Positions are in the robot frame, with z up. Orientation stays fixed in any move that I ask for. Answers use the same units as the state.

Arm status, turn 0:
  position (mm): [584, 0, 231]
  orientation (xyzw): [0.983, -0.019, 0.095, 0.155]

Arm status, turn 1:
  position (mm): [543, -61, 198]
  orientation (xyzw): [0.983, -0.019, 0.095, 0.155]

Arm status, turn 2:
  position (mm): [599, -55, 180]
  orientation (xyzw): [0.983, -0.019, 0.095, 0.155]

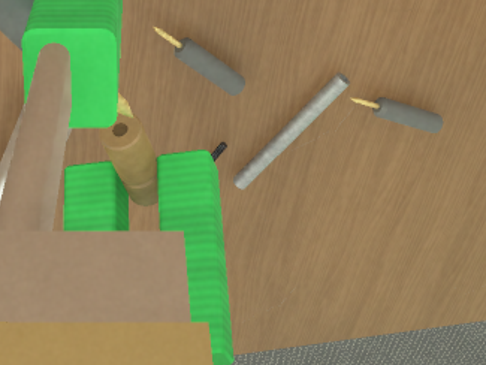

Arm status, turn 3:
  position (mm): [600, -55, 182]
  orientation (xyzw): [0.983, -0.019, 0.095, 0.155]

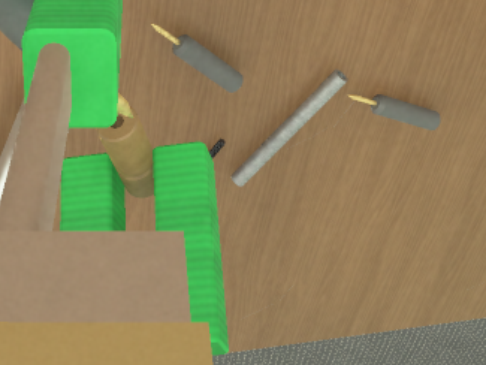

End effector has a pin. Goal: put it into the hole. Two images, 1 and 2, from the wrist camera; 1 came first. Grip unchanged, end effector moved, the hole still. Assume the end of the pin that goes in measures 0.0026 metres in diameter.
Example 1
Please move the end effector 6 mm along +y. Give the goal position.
[600, -49, 182]
